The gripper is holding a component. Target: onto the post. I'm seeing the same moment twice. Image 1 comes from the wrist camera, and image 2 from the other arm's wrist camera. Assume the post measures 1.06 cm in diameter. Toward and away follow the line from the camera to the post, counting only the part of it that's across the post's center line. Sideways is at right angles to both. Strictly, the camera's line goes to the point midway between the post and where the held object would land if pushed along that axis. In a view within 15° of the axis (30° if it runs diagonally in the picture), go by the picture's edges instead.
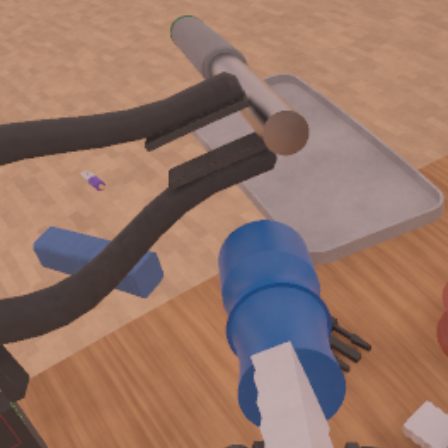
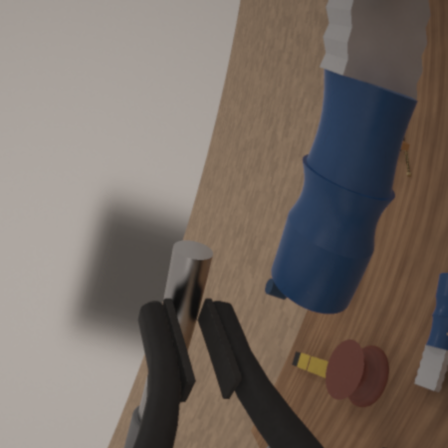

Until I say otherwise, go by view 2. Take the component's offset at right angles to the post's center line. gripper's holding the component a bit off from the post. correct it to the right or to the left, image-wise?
to the left

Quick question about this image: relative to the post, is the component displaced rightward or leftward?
It's displaced rightward.

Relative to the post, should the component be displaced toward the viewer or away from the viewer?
Away from the viewer

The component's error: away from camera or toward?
Toward the camera.

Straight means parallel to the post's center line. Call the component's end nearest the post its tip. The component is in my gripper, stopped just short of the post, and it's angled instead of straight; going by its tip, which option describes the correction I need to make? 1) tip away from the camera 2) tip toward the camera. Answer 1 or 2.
2
